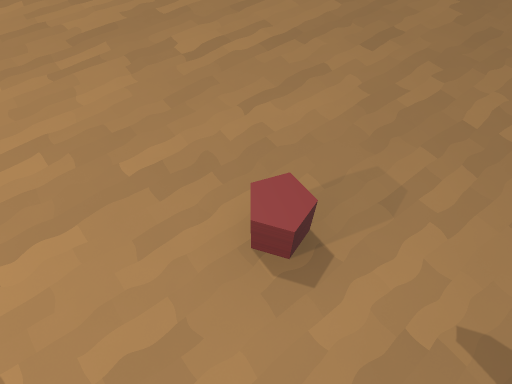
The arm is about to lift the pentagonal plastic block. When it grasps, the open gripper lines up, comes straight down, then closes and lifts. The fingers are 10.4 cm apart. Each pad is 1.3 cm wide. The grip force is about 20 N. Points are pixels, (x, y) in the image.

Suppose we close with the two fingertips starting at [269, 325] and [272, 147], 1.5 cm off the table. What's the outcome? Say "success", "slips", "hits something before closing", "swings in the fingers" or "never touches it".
success
